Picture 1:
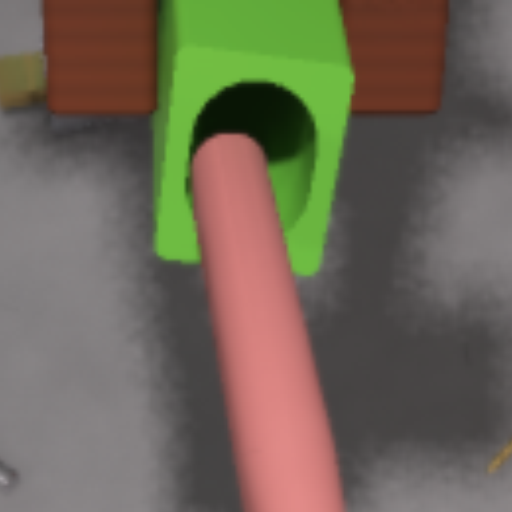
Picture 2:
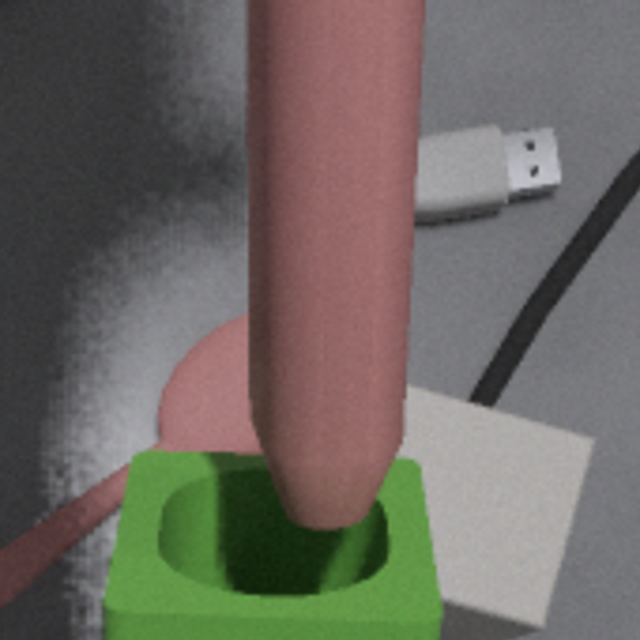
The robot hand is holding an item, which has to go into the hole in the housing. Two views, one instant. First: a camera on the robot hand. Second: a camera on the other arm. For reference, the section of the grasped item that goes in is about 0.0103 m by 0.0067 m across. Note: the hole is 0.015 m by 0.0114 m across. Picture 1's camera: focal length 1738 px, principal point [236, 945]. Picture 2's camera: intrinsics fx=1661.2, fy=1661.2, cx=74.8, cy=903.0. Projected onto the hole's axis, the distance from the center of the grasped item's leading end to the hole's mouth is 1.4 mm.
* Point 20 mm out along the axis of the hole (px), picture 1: [262, 276]
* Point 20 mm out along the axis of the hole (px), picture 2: [300, 92]
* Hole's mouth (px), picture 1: [251, 166]
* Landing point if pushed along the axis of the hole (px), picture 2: [320, 528]
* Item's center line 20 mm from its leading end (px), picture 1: [248, 283]
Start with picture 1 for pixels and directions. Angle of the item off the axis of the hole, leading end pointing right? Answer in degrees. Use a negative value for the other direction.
-3.2
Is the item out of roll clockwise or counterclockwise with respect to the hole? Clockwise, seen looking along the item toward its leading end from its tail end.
Counterclockwise
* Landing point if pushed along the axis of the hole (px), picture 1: [225, 164]
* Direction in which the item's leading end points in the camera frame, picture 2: [0.07, 0.80, 0.60]
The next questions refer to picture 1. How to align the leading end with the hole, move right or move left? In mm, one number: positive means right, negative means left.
2.3
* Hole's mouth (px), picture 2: [273, 528]
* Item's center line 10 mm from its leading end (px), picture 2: [327, 297]
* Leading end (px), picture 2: [322, 502]
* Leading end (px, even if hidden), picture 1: [225, 171]
